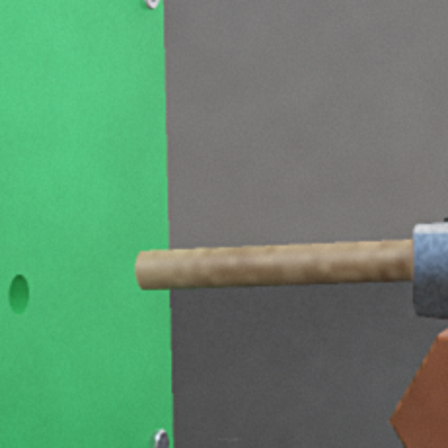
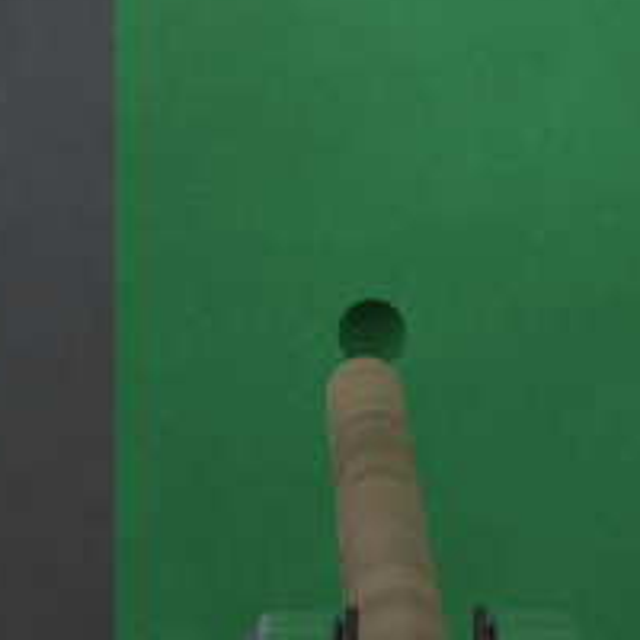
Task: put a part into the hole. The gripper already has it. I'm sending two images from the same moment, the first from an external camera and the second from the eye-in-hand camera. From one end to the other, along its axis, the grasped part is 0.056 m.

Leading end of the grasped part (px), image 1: (143, 270)
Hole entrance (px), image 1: (19, 294)
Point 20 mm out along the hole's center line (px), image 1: (146, 299)
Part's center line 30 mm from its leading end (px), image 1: (356, 262)
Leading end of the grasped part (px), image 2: (364, 395)
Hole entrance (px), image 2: (372, 333)
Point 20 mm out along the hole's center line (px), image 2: (366, 452)
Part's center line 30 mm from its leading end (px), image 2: (391, 604)
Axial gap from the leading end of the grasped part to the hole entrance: 19.7 mm
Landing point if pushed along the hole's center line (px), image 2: (370, 285)
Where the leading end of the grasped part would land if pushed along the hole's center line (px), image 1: (17, 266)
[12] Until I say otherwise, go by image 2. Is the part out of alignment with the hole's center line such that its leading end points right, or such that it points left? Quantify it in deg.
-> Left, 4 deg
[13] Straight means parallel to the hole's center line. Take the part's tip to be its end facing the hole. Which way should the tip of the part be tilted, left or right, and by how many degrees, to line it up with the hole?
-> Right, 4 degrees
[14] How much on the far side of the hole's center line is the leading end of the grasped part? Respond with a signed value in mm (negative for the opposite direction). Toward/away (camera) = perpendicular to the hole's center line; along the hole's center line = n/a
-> -3.8
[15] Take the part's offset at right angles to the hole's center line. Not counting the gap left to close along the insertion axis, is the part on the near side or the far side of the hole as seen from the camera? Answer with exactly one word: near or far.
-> near
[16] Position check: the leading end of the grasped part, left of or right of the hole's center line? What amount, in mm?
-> Left, 0.4 mm
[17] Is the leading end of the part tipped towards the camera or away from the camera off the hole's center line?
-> Away
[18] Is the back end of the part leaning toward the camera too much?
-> Yes
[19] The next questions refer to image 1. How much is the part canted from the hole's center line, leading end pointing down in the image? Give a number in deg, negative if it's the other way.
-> 4
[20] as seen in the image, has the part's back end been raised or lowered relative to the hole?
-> it's been raised.
